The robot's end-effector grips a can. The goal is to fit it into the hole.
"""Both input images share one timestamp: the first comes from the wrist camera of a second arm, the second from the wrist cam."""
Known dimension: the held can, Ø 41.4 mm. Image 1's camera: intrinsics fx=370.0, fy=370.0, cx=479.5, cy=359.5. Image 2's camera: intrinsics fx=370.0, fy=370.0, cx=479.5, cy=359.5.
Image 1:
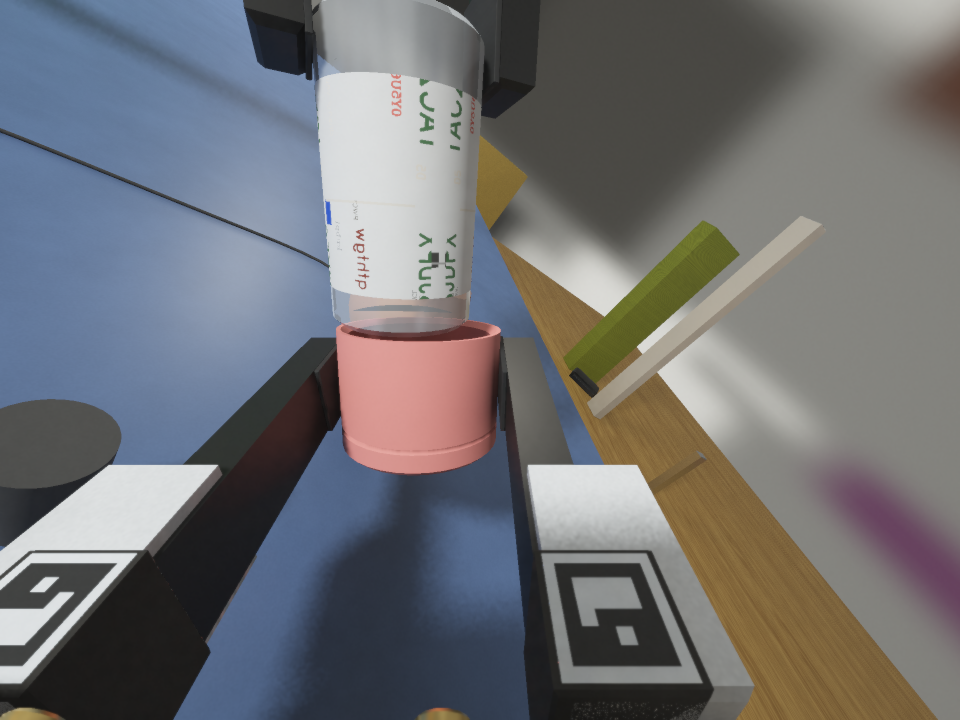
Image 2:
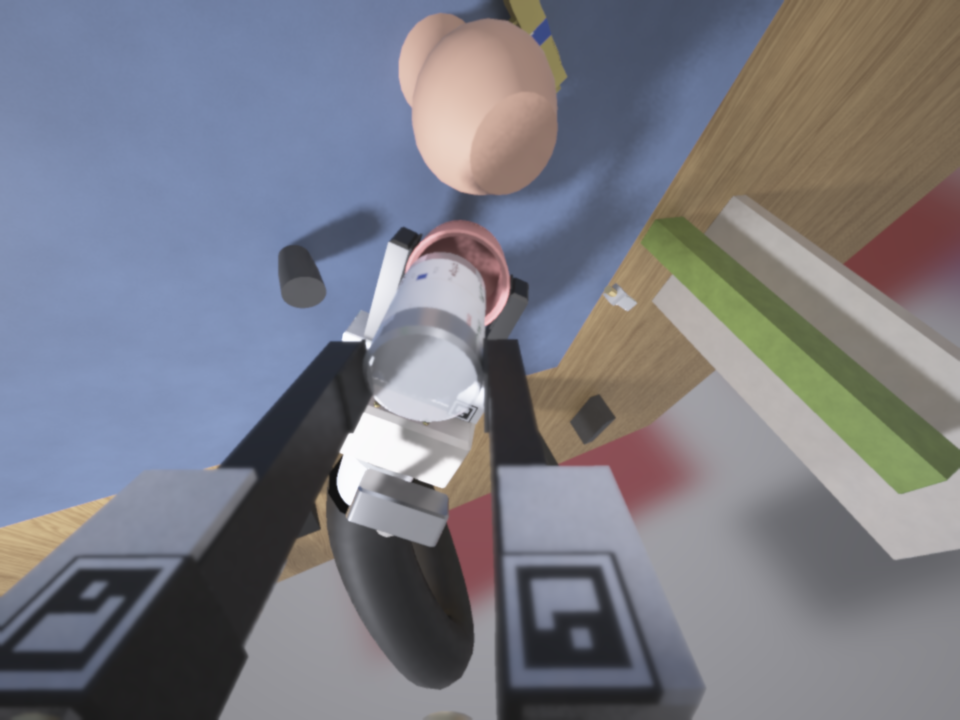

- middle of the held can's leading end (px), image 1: (403, 318)
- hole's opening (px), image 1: (421, 327)
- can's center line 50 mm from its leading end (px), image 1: (401, 137)
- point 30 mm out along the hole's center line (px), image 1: (420, 232)
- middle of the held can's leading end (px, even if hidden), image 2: (444, 291)
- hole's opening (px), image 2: (457, 284)
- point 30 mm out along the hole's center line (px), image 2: (453, 303)
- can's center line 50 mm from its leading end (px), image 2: (431, 345)
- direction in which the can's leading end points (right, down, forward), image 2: [0.02, -0.57, 0.82]
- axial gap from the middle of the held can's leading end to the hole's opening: 3.3 mm
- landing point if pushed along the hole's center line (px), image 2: (444, 289)
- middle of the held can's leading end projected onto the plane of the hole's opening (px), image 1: (403, 329)
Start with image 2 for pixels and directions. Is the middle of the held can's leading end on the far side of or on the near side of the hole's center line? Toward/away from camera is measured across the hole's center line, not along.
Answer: far side
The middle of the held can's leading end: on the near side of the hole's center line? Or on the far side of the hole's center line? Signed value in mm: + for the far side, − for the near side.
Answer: 4.4
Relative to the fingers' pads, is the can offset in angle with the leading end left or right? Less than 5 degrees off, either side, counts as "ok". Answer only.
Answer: ok
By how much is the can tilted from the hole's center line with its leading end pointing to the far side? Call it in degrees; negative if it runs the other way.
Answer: -8
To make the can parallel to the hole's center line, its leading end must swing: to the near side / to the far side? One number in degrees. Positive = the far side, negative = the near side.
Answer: 8
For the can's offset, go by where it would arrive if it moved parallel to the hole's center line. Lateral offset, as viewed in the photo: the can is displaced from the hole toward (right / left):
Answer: Left
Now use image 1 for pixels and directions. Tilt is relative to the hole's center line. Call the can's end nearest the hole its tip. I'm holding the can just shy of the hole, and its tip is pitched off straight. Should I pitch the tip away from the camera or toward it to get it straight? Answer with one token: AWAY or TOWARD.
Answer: TOWARD
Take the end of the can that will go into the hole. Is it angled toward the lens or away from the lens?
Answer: Away from the lens
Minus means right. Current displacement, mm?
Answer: 5.6 mm
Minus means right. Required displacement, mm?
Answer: -5.6 mm
